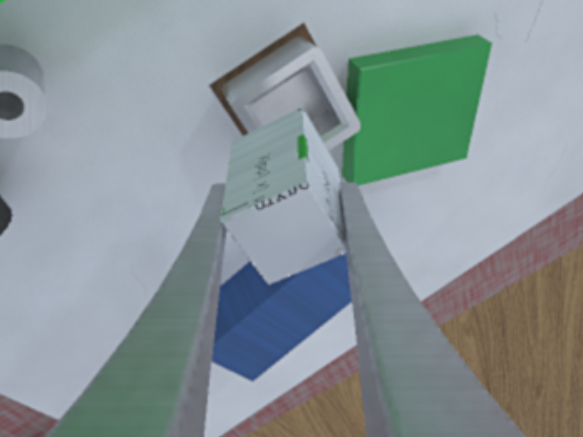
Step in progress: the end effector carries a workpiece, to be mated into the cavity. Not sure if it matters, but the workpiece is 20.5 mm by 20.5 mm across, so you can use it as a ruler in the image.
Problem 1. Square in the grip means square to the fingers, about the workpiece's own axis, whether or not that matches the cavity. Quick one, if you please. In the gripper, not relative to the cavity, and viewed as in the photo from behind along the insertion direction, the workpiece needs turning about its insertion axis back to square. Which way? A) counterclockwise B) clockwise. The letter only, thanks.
B

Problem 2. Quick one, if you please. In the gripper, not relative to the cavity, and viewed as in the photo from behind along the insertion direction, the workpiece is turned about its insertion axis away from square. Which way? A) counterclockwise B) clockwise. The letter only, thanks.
A

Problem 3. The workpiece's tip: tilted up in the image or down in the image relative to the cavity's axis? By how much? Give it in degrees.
8° up

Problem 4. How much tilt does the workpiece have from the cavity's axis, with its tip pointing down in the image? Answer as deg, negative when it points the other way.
-8

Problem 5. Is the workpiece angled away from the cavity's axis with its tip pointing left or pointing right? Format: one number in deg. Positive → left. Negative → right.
-14

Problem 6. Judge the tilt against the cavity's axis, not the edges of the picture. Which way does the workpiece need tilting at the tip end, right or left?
Left

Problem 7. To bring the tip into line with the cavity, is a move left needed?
no

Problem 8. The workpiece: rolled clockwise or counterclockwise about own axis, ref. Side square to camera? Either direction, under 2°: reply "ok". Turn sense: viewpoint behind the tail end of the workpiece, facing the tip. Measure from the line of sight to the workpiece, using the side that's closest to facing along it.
counterclockwise
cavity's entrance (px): (298, 116)
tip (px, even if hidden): (286, 154)
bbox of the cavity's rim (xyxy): [251, 67, 343, 162]
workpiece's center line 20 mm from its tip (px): (286, 196)
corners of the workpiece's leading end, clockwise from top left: (235, 141), (301, 108), (335, 166), (272, 195)
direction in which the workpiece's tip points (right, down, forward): [0.00, -0.57, 0.82]
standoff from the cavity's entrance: 25.7 mm
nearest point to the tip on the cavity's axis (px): (324, 145)
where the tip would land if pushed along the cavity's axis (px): (264, 123)
